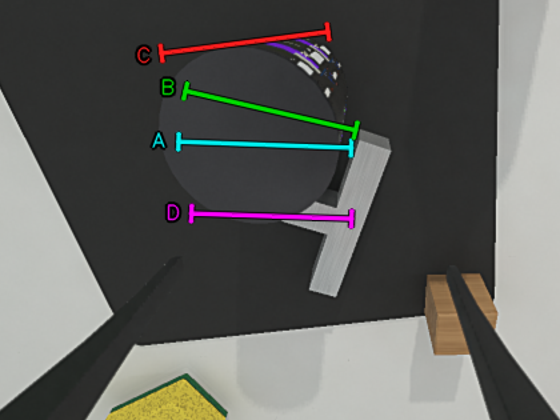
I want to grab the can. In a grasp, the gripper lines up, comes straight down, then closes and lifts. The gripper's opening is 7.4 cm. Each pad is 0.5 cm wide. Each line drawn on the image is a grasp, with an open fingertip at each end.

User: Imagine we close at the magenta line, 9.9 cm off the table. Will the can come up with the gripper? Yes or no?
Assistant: No
